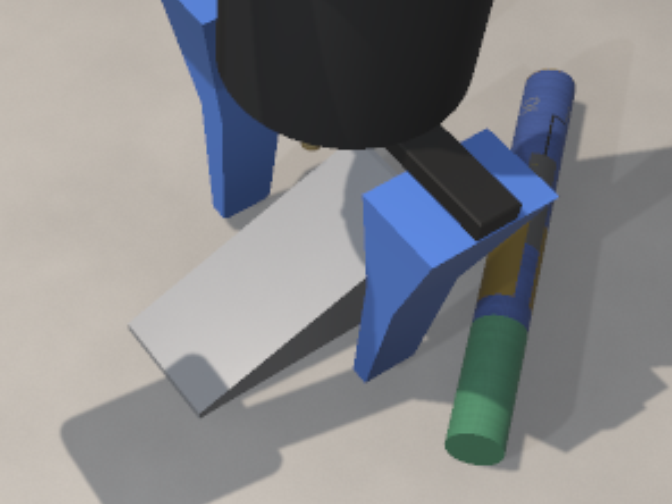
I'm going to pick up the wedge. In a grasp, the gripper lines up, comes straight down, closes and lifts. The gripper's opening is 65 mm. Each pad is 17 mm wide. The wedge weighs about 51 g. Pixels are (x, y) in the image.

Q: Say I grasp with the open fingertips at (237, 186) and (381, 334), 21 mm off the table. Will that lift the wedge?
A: Yes.
